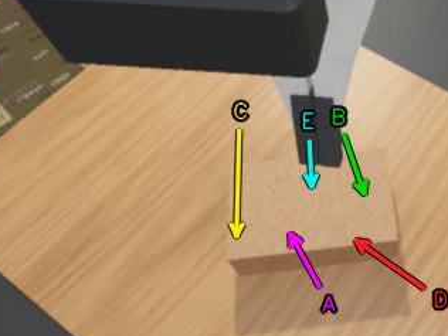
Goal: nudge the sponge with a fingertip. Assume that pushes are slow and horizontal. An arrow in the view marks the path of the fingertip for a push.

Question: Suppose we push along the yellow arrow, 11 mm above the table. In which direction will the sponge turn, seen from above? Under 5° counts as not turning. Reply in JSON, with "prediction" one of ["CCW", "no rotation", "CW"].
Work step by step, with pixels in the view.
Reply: The push goes from (239, 130) to (236, 235).
In the view, it goes mostly down.
The center of mass is at (314, 211).
The push's line passes left of the center of mass.
Pushing down, left of the center of mass, turns it counterclockwise.
Answer: {"prediction": "CCW"}
